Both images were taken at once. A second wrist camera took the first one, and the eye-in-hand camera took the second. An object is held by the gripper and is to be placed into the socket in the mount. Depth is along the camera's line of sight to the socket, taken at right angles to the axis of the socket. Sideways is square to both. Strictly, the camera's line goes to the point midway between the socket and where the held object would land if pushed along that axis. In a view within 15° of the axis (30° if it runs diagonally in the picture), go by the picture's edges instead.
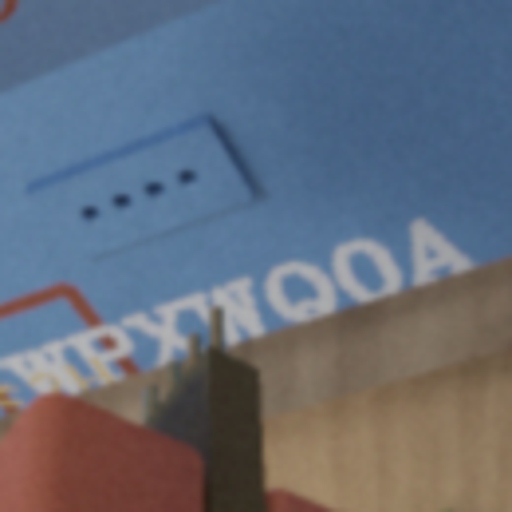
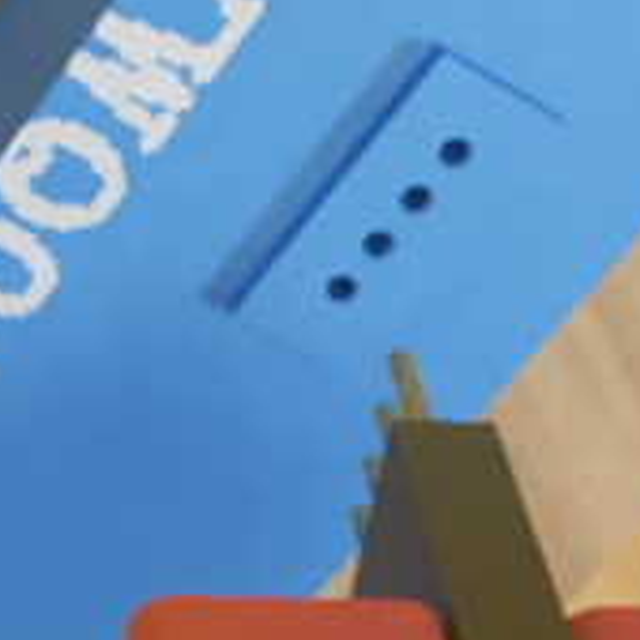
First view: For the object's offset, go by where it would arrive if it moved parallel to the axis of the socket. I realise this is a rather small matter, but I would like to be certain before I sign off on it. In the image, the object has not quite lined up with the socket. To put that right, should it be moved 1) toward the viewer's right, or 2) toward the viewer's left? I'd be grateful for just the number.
2

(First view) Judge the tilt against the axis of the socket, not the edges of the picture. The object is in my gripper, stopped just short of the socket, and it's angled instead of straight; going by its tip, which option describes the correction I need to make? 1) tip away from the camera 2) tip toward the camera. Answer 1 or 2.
2

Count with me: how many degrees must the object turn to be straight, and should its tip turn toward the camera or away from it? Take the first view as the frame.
5 degrees, toward the camera.

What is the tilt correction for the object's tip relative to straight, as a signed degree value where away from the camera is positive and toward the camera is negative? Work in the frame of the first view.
-5°

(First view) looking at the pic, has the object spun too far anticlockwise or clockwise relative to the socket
anticlockwise

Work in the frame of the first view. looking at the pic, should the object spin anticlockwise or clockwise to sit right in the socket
clockwise

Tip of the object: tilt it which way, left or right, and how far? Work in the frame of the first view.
5° to the right

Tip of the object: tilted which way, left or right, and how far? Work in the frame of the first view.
5° to the left
